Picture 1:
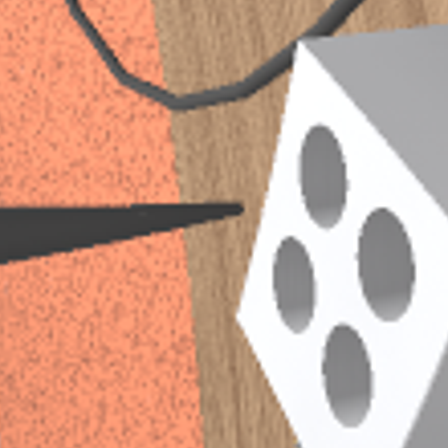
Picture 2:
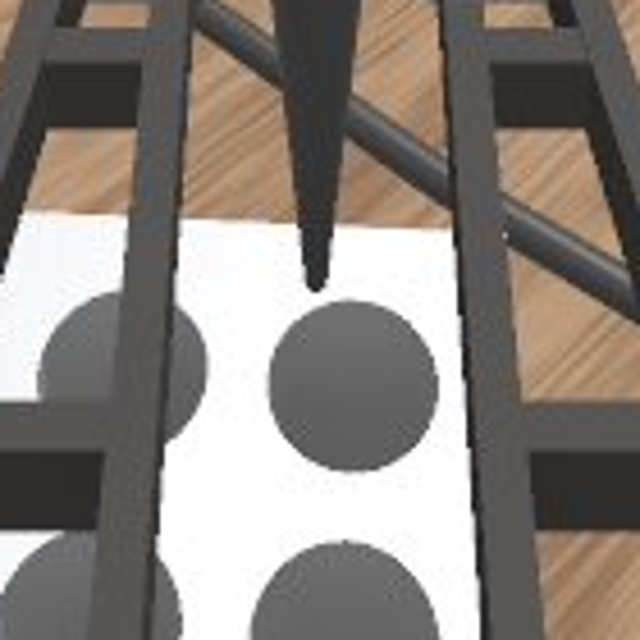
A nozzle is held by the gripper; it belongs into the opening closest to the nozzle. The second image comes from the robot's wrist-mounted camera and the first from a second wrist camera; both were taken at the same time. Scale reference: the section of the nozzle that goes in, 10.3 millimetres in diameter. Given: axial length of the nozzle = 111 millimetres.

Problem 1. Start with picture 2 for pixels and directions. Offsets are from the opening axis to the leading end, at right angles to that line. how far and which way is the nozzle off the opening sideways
3.4 mm left
